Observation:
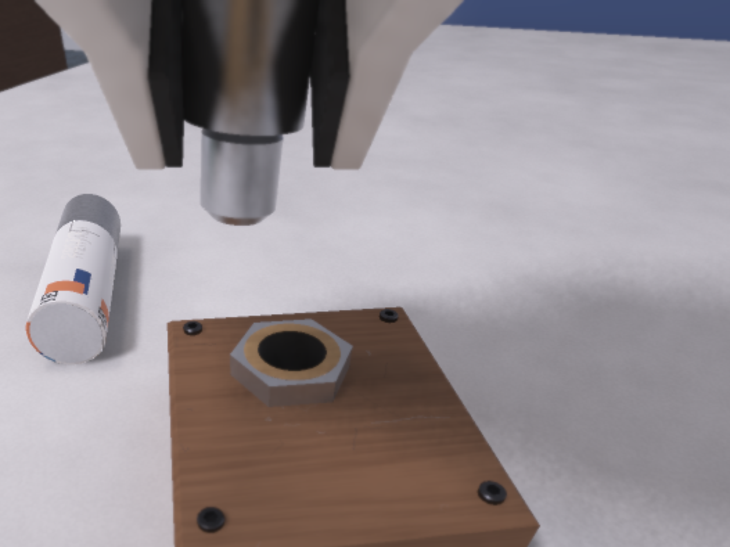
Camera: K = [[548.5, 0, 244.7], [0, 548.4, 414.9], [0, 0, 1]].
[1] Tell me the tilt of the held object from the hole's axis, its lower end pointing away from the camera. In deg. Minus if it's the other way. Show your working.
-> If it were straight, the held object would be seen about 68° from end-on
It's seen about 71° from end-on
Its back end leans 71 - 68 = 3° away from the camera, so its lower end points towards the camera
=> -3

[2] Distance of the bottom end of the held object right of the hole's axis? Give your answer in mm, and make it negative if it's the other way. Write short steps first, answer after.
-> Lower end at (237, 216), hole at (292, 350)
Gap along the axis ≈ 24.4 mm
Pushed straight in, it lands at (237, 340)
Its miss has a component of 54.6 px left
Scale that way ≈ 5.25 px/mm
Offset = 54.6 / 5.25 = 10.4 mm
=> -10.4

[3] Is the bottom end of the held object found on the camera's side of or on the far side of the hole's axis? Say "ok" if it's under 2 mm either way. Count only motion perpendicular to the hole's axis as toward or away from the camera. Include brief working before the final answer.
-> Lower end at (237, 216), hole at (292, 350)
Gap along the axis ≈ 24.4 mm
Pushed straight in, it lands at (237, 340)
Its miss has a component of 7.8 px away from the camera
Scale that way ≈ 3.04 px/mm
Offset = 7.8 / 3.04 = 2.6 mm
=> far side

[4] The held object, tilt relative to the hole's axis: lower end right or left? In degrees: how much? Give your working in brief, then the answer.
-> Lower end at (237, 216)
20 mm back along its center line: (246, 72)
If it were straight, that would be at (236, 73)
The difference has a component of 8.8 px right
At about 7.2 px/mm, that's 8.8 / 7.2 = 1.2 mm
Its back end leans asin(1.2 / 20) = 3° that way, so its lower end points left
=> left, 3°

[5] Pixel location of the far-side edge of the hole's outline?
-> (291, 331)

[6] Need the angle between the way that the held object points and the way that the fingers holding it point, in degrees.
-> 37°

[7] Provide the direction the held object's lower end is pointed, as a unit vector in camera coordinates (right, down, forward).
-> [-0.07, 0.77, 0.63]
